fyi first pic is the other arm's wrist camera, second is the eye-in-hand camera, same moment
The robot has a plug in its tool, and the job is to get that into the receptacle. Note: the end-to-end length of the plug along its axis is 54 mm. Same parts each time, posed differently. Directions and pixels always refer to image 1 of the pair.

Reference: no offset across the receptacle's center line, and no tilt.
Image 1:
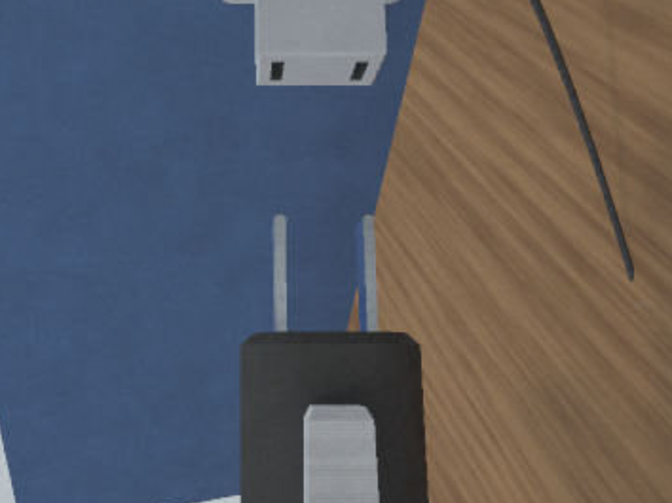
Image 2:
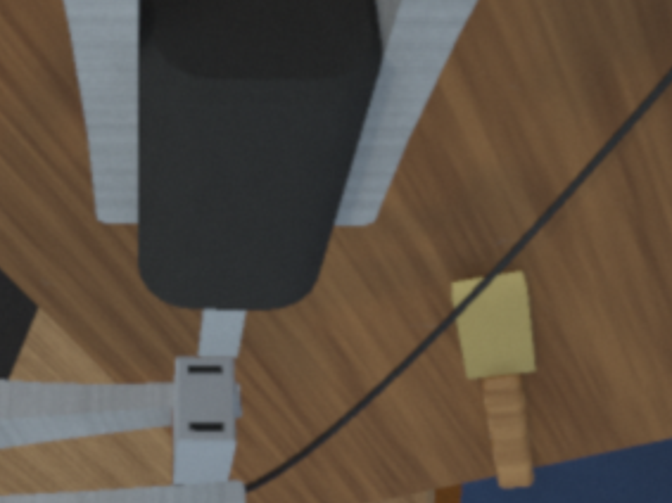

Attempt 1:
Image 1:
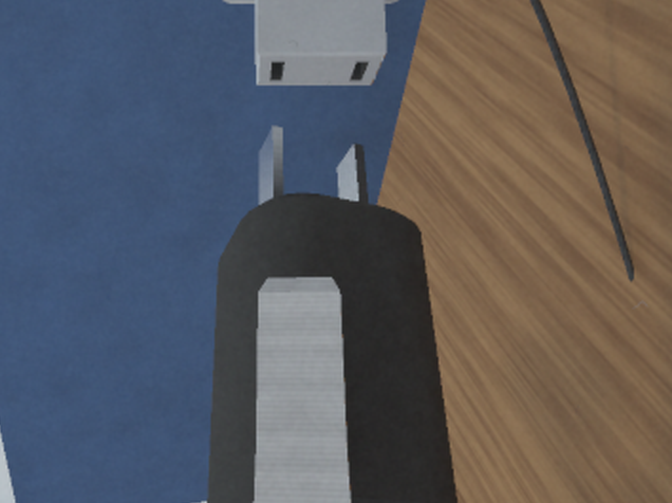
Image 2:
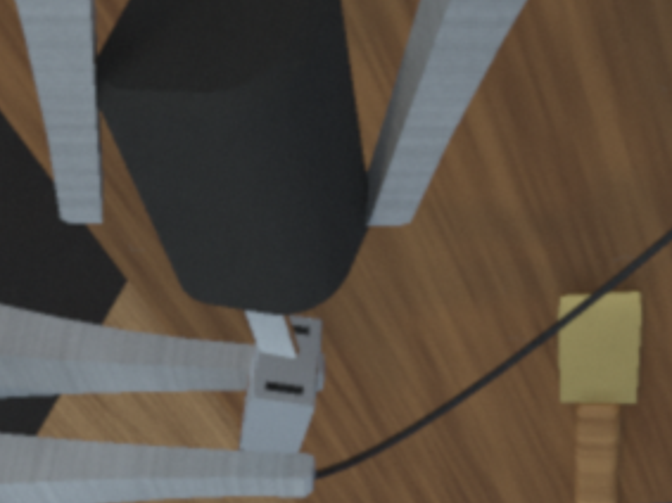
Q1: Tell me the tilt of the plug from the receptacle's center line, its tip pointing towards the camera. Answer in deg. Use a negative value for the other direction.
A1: -20

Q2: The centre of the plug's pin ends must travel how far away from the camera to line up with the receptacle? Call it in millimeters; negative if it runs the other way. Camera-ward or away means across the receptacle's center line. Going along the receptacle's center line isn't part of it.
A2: +0.9

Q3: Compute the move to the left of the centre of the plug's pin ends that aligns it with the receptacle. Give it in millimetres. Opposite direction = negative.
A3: -1.4

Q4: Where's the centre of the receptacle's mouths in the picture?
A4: [318, 71]

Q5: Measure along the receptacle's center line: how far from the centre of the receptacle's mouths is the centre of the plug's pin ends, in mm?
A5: 12.5 mm

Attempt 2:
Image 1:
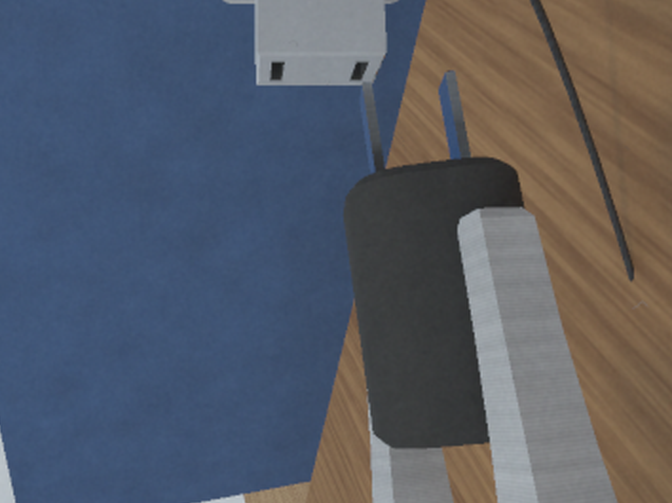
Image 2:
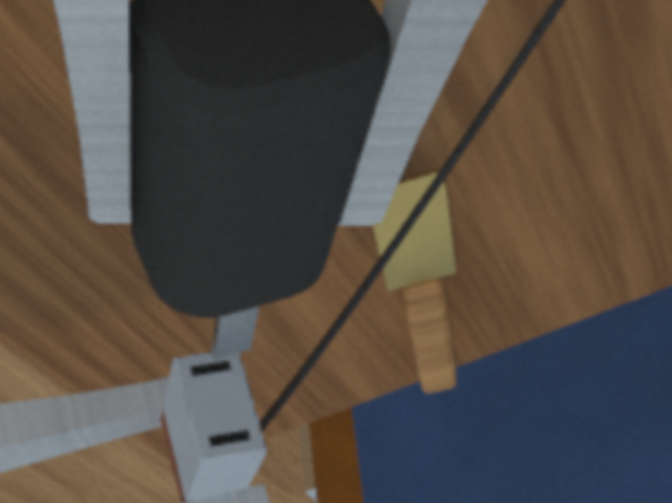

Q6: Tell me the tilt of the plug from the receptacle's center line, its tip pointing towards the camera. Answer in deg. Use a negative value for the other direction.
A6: -2

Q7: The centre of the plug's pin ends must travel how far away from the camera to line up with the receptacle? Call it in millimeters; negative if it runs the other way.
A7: -5.3

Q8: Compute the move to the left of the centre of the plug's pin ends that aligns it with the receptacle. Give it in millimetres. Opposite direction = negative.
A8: +13.4

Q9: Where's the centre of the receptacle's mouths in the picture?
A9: [318, 71]

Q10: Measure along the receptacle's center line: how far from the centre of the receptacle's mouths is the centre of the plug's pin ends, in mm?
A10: 0.9 mm

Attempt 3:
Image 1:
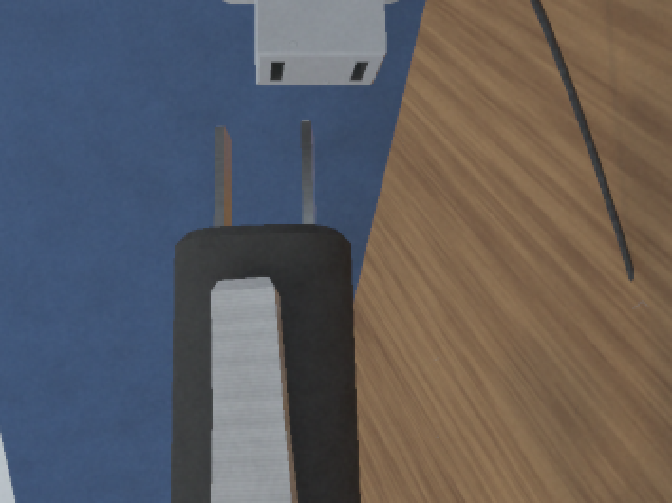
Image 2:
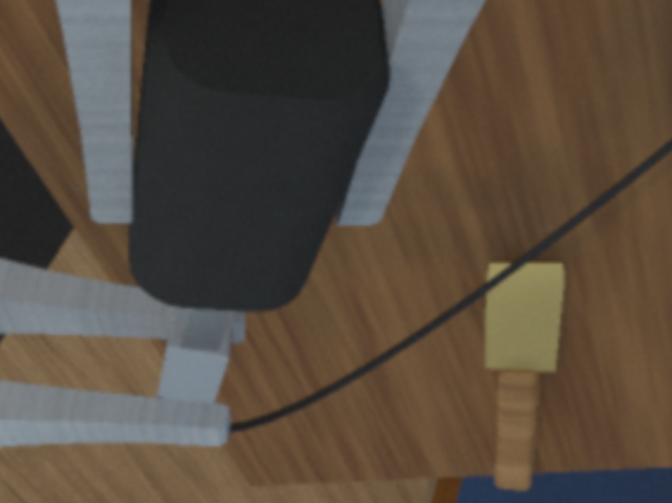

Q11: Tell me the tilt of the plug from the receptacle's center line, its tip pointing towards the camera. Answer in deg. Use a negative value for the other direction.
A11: 0

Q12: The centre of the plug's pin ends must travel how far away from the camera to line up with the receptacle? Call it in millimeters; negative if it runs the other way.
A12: +2.1

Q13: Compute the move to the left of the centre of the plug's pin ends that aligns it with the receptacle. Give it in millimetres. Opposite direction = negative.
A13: -8.2

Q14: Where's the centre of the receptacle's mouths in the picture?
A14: [318, 71]

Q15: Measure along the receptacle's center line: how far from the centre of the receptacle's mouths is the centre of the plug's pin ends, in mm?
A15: 9.9 mm
